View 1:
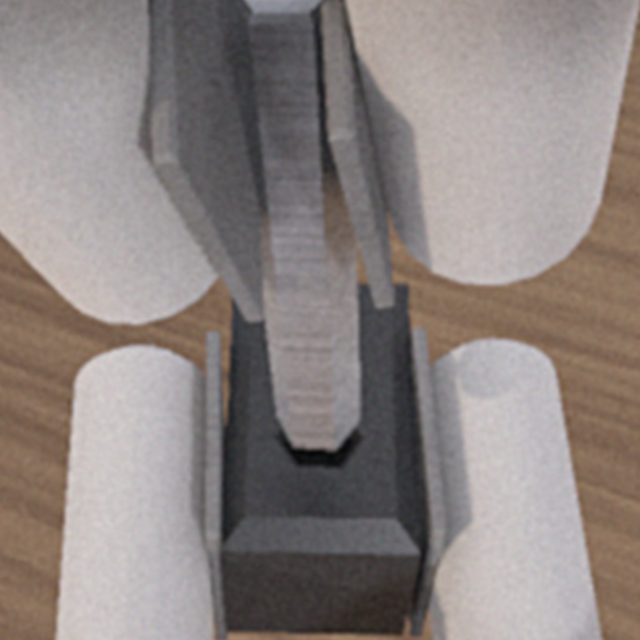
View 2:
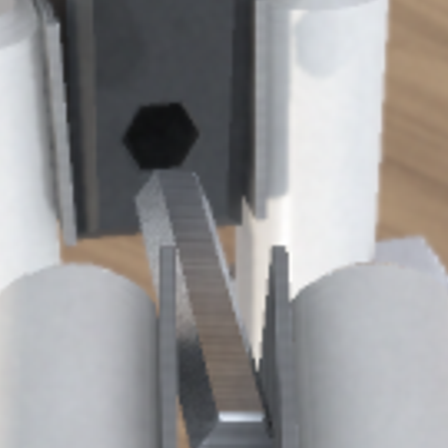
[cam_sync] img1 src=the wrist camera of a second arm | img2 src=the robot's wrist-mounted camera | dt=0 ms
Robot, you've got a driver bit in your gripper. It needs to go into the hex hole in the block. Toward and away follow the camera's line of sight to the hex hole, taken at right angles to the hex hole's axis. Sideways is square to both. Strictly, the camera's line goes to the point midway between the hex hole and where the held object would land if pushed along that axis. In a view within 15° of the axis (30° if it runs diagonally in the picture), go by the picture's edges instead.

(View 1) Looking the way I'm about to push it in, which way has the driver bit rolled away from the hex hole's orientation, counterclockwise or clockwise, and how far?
Clockwise, 6°.
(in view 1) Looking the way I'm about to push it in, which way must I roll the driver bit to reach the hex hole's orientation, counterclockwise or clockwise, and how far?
Counterclockwise, 6°.
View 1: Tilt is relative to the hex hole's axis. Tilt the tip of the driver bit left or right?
Left
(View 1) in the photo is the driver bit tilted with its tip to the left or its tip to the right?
right
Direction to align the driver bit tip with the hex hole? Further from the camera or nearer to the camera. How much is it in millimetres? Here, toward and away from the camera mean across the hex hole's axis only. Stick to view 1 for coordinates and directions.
further, 3 mm
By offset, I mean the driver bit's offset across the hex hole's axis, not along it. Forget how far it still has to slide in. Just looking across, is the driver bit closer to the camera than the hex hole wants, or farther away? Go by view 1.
closer
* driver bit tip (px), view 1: (318, 420)
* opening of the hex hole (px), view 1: (319, 432)
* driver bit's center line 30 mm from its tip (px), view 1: (294, 78)
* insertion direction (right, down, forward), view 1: [0.01, 0.49, 0.87]
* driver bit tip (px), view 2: (170, 197)
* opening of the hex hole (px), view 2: (161, 139)
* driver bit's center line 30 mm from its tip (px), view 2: (223, 401)
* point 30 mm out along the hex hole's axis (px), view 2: (243, 322)
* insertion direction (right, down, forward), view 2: [-0.16, -0.63, 0.76]
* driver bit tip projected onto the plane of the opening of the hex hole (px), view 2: (158, 169)
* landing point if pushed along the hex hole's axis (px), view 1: (316, 461)
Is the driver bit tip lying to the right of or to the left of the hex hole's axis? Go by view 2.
left
